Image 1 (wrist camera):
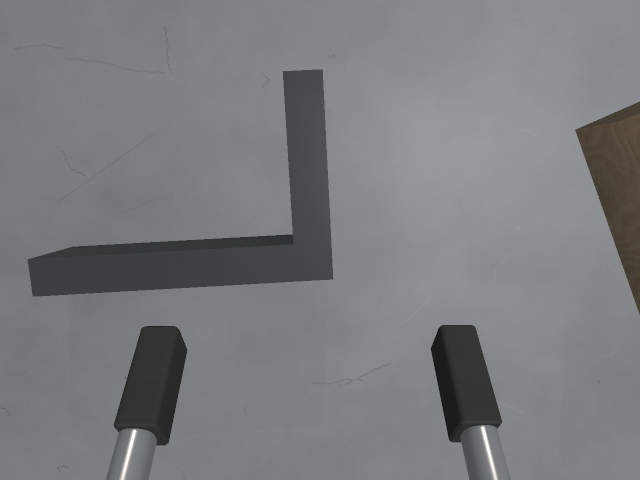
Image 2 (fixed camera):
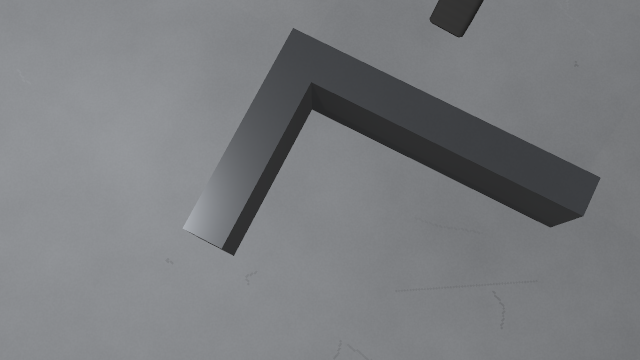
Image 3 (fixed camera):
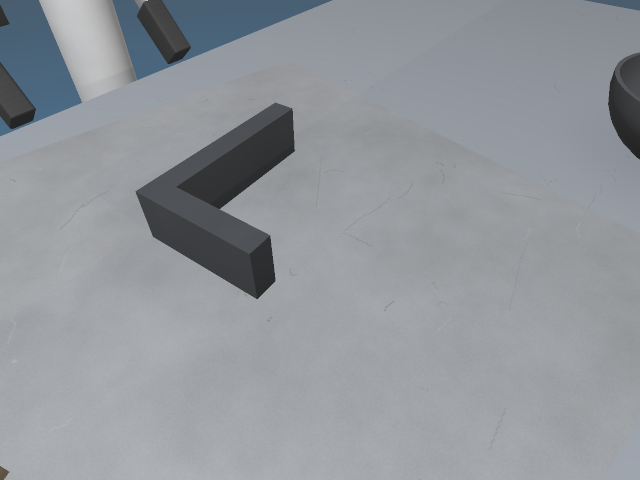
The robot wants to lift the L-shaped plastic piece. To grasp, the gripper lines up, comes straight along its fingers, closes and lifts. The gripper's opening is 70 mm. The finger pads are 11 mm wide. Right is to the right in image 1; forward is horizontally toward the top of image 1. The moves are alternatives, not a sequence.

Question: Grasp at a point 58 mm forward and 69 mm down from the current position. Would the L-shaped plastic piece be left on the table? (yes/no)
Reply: no

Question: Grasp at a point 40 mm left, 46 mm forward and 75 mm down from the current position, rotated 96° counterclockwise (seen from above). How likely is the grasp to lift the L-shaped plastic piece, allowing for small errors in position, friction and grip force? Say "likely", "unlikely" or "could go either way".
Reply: unlikely

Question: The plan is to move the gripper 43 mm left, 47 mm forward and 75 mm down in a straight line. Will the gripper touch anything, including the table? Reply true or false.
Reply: true

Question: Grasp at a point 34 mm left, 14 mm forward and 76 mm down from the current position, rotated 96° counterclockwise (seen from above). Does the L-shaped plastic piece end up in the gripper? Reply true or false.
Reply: true

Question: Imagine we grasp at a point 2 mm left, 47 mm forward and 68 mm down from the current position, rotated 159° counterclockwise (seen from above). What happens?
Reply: It's held firmly, and lifts cleanly.

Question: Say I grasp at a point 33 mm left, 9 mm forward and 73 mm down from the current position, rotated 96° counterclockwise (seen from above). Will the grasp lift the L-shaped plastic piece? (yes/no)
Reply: yes

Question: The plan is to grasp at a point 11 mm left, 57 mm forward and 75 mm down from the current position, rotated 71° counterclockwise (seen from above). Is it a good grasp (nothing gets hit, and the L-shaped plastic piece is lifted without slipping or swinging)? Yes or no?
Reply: No

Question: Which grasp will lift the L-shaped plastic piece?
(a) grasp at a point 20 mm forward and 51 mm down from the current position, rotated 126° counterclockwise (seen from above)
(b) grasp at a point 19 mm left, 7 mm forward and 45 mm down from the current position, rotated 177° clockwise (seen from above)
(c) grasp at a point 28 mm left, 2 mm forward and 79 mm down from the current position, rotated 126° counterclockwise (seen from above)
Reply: (c)

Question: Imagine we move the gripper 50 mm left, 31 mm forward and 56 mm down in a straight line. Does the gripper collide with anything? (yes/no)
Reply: yes

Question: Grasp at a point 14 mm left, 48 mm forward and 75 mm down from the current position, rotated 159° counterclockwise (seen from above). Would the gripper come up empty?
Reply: No.
